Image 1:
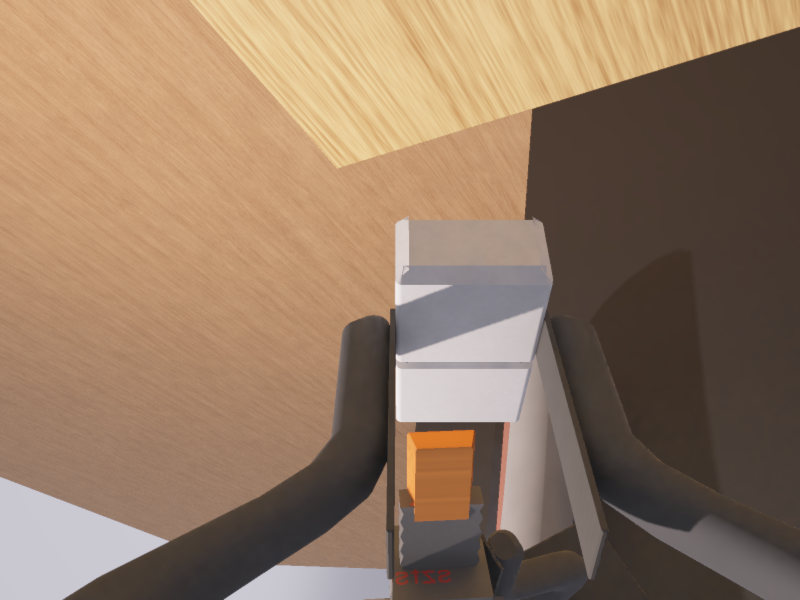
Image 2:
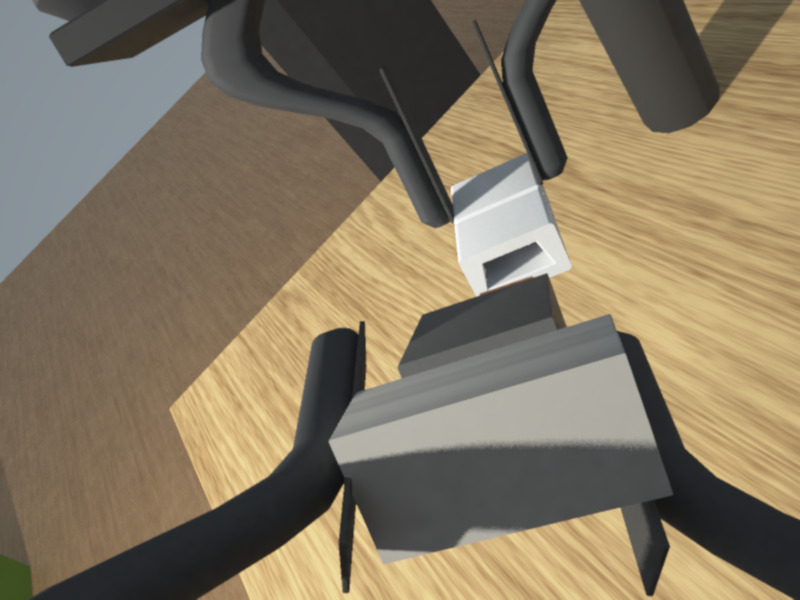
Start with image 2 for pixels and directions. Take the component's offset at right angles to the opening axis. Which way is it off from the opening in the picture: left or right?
Left
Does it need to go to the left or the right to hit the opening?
right
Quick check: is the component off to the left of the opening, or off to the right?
It's off to the left.
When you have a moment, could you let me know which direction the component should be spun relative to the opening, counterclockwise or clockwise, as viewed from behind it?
Counterclockwise
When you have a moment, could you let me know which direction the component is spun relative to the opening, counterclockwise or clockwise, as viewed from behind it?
Clockwise
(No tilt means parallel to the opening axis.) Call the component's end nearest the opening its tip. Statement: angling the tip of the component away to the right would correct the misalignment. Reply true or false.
false
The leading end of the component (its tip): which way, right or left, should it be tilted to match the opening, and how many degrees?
Left, 4°
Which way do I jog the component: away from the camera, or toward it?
away
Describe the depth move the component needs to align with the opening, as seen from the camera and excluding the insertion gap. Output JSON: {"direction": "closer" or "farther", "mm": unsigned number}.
{"direction": "farther", "mm": 1.4}
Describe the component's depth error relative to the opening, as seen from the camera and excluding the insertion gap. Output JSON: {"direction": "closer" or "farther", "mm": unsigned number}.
{"direction": "closer", "mm": 1.4}
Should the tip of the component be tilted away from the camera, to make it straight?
No
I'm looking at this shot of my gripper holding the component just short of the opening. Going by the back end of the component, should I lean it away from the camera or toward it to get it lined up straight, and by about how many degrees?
Away from the camera, 20°
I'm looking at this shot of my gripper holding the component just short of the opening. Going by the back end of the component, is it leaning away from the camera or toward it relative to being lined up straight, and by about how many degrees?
Toward the camera, 20°
